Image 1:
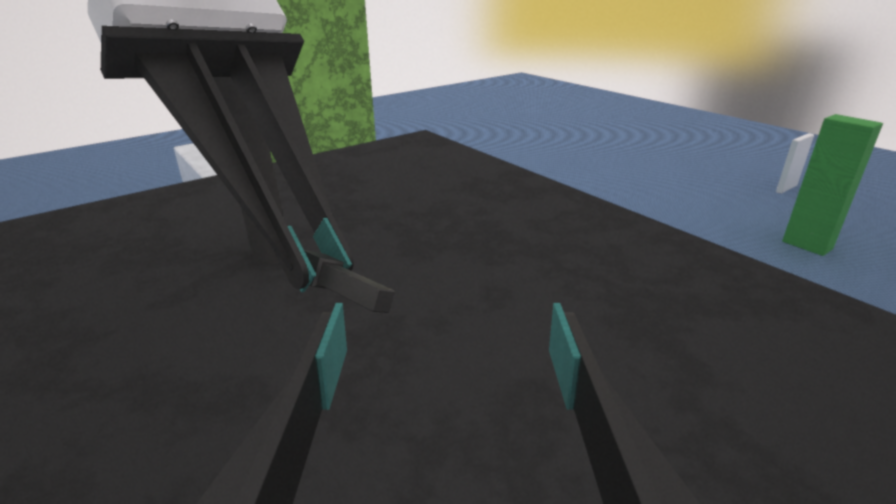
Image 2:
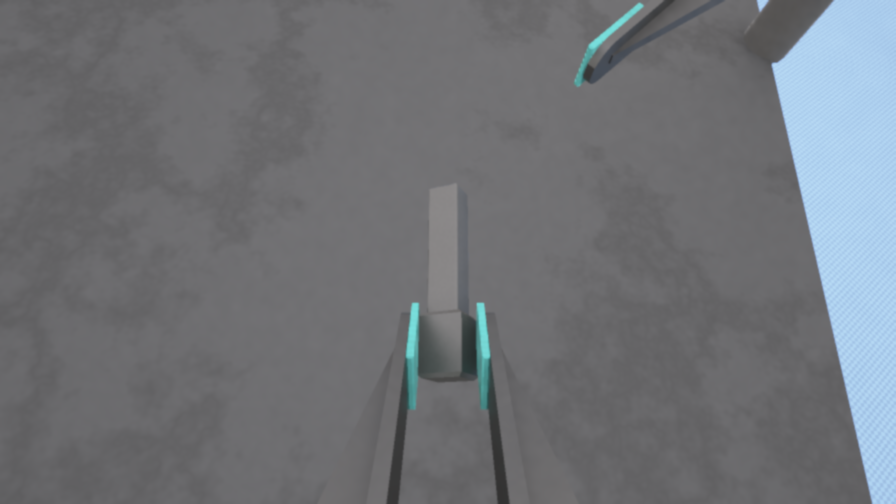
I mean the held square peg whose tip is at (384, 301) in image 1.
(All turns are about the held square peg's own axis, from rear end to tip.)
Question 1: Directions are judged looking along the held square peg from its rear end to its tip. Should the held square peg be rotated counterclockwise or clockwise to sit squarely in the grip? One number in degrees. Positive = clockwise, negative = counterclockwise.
23
